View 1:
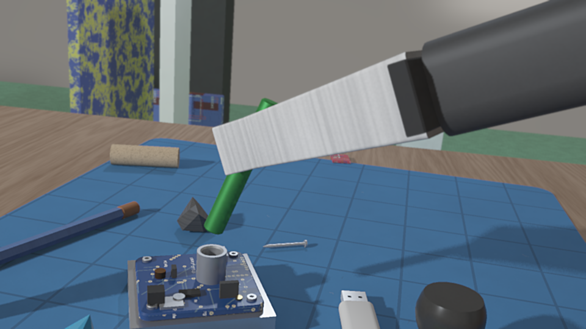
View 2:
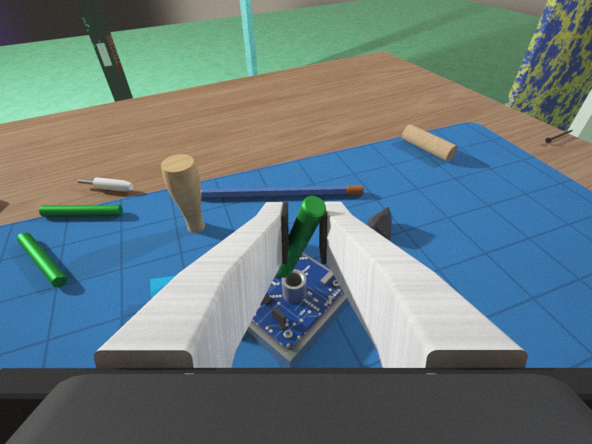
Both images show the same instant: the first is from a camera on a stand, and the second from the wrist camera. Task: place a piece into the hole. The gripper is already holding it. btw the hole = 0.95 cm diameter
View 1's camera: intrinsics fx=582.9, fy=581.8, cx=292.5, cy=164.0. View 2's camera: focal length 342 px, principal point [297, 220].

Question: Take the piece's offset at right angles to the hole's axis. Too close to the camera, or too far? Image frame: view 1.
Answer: Too close.

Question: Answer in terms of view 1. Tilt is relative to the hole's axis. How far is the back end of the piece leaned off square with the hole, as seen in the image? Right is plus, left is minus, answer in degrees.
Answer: 21°

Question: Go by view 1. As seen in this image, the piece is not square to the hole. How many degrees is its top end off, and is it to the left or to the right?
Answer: 21 degrees, to the right

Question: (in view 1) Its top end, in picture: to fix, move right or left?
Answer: left
